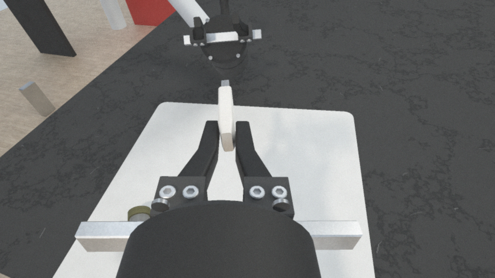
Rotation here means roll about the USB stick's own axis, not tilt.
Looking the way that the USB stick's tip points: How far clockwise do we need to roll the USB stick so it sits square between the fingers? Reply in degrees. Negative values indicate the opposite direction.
+5.9
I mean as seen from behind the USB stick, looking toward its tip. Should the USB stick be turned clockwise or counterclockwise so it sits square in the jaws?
Clockwise
